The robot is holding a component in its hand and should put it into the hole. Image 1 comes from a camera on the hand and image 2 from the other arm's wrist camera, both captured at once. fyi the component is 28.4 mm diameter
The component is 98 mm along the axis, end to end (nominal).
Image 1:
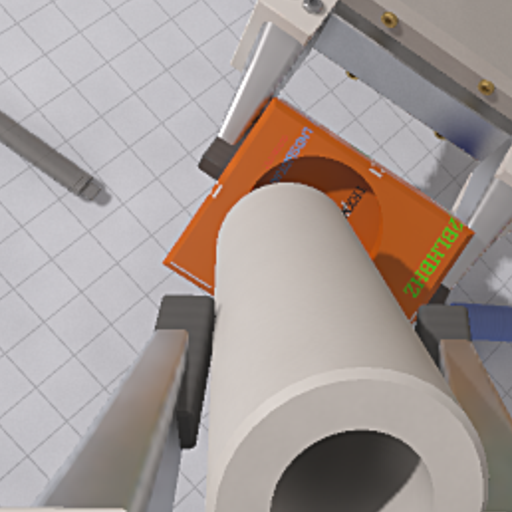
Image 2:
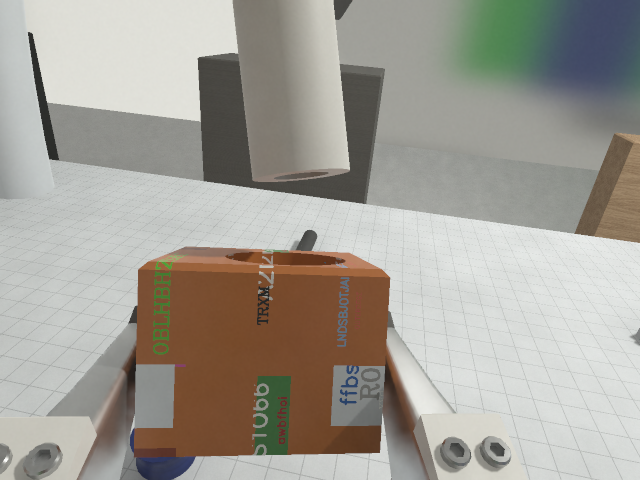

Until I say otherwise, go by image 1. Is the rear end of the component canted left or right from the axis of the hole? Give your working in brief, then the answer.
Leading end at (285, 248)
50 mm back along its center line: (308, 333)
If it were straight, that would be at (268, 304)
The difference has a component of 38.7 px right
At about 6.63 px/mm, that's 38.7 / 6.63 = 5.8 mm
Its rear end leans asin(5.8 / 50) = 7° that way, so its leading end points left
Answer: right
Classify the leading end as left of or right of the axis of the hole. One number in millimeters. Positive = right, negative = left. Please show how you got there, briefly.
Leading end at (285, 248), hole at (312, 226)
Gap along the axis ≈ 23.8 mm
Pushed straight in, it lands at (290, 231)
Its miss has a component of 21.5 px left
Scale that way ≈ 4.21 px/mm
Offset = 21.5 / 4.21 = 5.1 mm
Answer: -5.1
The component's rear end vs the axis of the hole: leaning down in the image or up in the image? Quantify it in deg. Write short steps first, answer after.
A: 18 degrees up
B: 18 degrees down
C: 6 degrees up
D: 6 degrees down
Leading end at (285, 248)
50 mm back along its center line: (308, 333)
If it were straight, that would be at (268, 304)
The difference has a component of 31.1 px down in the image
At about 6.45 px/mm, that's 31.1 / 6.45 = 4.8 mm
Its rear end leans asin(4.8 / 50) = 6° that way, so its leading end points up in the image
Answer: D
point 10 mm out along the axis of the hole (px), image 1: (311, 232)
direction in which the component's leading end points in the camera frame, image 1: [-0.21, -0.17, 0.96]
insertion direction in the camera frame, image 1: [-0.10, -0.08, 0.99]
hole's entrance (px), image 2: (286, 257)
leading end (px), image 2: (301, 175)
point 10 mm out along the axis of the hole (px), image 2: (287, 222)
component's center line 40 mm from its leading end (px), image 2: (286, 35)
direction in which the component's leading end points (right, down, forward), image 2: [0.10, 0.99, 0.06]
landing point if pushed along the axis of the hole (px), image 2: (297, 256)
